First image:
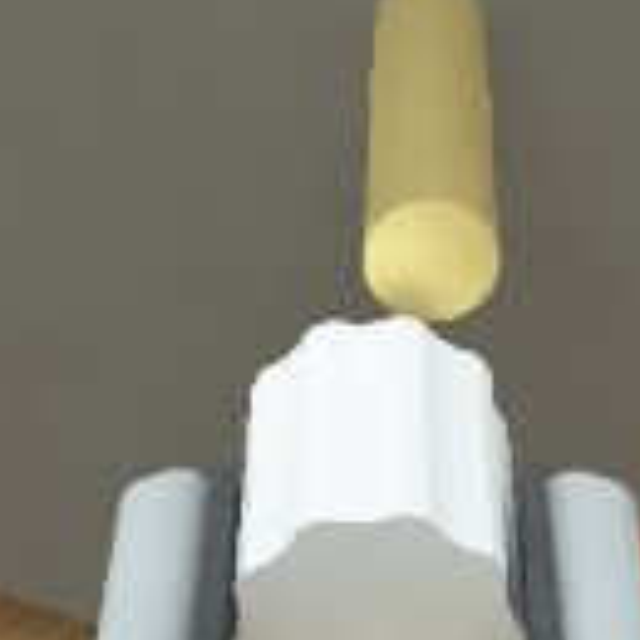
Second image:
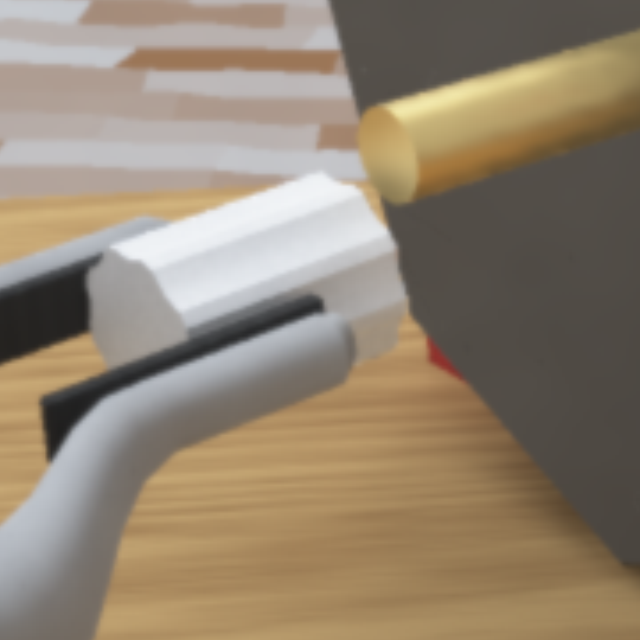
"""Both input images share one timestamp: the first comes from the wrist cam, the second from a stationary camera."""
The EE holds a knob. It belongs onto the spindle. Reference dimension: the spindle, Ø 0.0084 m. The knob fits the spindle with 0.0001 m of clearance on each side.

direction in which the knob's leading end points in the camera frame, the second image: [0.74, -0.33, 0.59]

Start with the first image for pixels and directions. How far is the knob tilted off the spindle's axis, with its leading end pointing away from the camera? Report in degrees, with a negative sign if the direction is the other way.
-2

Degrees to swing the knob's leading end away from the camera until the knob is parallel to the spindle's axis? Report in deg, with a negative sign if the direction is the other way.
+2
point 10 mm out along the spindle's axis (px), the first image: [431, 339]
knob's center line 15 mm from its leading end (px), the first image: [375, 567]

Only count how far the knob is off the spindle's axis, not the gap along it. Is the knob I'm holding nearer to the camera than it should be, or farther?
It's farther than it should be.

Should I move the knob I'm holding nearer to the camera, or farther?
I should move it nearer.
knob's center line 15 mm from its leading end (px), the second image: [203, 320]
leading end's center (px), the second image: [351, 264]
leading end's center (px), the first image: [376, 423]
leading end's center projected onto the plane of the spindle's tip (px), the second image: [367, 259]
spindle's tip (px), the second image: [387, 155]
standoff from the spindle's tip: 0.2 cm
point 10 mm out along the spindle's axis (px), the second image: [287, 185]
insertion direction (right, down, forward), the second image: [0.75, -0.29, 0.59]

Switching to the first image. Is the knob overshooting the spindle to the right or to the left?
left

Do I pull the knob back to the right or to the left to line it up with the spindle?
right
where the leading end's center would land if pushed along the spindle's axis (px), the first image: [376, 410]
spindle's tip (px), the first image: [431, 261]

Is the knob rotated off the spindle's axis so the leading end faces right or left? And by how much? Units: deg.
1° left

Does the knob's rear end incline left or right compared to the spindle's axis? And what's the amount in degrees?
1° right

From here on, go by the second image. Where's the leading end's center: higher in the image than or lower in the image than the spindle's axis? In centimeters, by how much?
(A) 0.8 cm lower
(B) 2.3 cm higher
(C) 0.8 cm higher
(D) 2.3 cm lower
A

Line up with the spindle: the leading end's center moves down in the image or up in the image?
up
